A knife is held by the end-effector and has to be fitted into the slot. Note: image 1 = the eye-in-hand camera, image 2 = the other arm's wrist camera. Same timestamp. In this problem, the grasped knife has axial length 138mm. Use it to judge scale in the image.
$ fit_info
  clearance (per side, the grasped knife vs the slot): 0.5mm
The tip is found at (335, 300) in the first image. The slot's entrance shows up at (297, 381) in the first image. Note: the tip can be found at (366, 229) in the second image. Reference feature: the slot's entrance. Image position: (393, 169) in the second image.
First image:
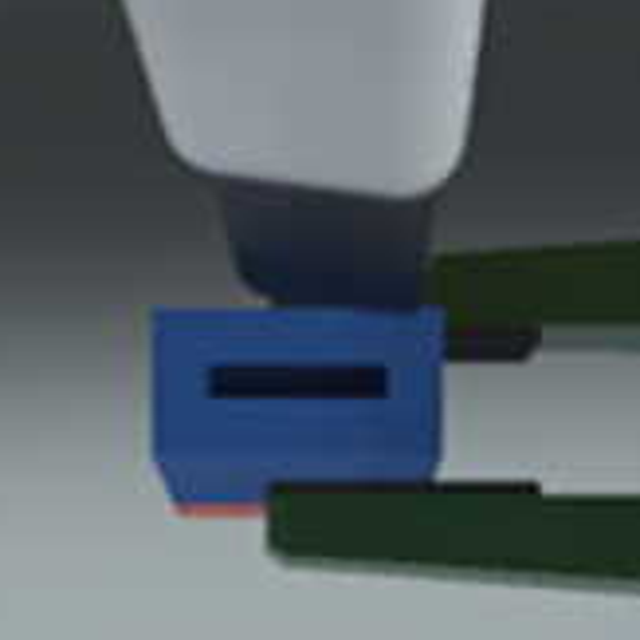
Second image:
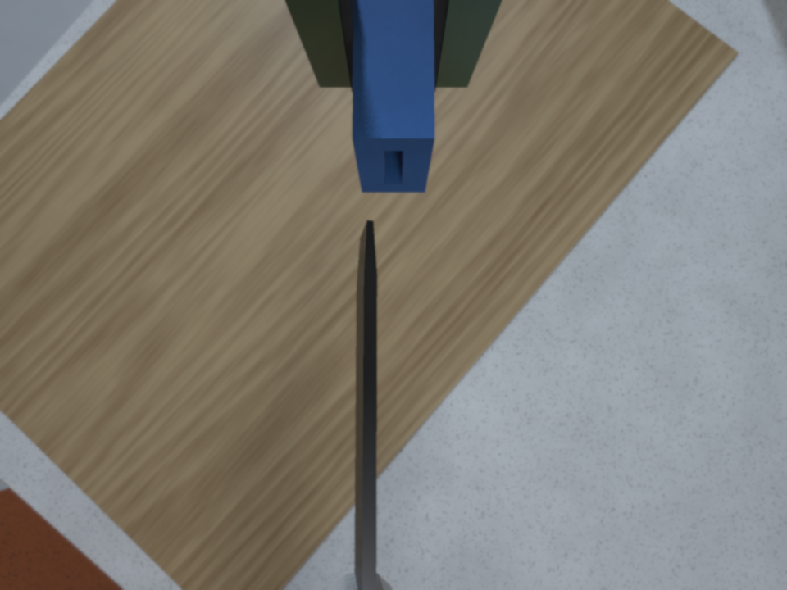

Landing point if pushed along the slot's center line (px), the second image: (366, 162)
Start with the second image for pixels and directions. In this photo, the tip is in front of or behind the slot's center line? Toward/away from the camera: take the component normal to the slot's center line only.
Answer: In front
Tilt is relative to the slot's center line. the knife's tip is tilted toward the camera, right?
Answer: yes
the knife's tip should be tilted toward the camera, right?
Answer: no
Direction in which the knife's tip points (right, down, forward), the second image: [0.00, -0.99, 0.11]
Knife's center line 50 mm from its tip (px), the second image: (364, 571)
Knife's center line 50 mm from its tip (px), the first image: (318, 118)
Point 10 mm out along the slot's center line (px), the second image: (393, 229)
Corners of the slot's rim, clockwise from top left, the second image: (383, 150), (403, 150), (401, 184), (385, 184)
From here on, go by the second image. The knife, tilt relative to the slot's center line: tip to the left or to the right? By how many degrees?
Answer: 0°
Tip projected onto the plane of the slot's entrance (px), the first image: (333, 328)
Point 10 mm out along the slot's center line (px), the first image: (296, 358)
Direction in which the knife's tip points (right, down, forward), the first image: [0.06, 0.01, 1.00]
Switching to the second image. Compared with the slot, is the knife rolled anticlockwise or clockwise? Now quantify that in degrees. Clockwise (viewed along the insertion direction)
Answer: Clockwise, 8°
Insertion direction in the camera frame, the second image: [0.00, -0.99, 0.14]
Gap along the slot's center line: 10.8 mm
